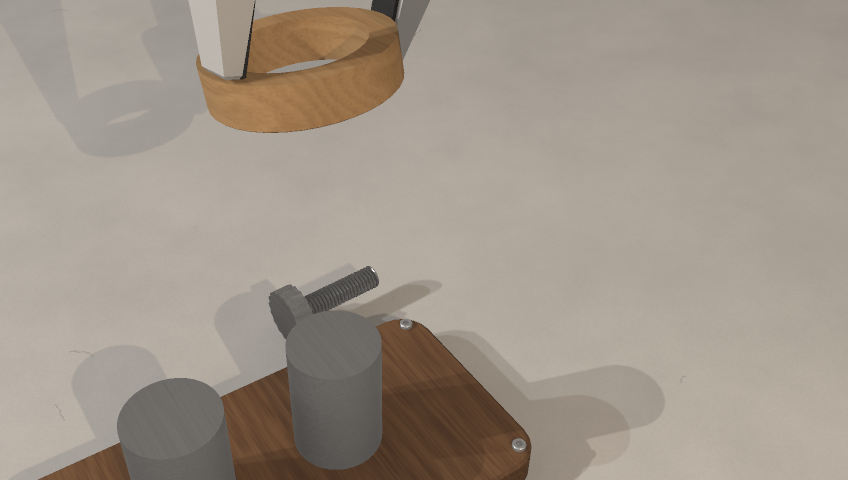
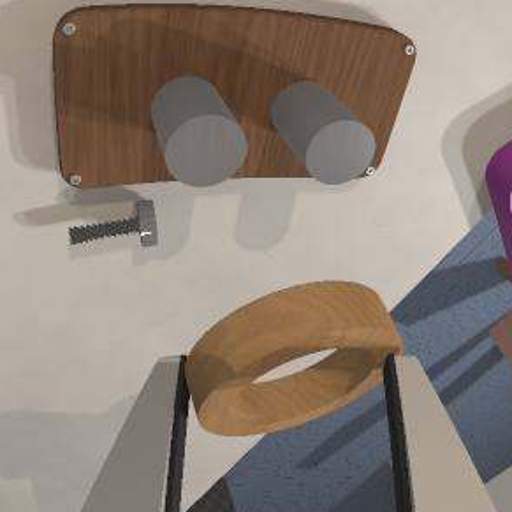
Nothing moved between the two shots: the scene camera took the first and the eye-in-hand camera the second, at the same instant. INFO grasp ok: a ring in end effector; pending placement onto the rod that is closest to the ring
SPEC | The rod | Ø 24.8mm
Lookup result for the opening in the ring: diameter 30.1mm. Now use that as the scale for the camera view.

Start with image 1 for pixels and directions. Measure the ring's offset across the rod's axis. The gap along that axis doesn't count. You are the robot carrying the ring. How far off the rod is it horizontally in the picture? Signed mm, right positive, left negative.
-2.8 mm
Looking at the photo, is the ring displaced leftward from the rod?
Yes
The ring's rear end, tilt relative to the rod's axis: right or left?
Left
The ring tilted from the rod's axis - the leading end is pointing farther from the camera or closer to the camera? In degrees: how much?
7.4° closer
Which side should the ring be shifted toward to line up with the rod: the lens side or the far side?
the lens side
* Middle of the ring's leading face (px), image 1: (306, 87)
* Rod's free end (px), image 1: (333, 343)
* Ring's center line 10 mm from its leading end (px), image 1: (297, 43)
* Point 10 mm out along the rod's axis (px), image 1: (332, 315)
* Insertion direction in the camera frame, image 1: [-0.02, 0.77, 0.63]
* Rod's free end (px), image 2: (206, 152)
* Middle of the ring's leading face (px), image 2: (286, 345)
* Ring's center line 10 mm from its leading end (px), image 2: (303, 389)
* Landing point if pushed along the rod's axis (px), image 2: (207, 165)
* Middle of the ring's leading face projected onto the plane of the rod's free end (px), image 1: (322, 333)
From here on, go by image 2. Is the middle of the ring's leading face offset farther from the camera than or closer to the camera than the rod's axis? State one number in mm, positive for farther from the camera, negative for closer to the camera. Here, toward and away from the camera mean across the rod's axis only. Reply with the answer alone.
+4.5
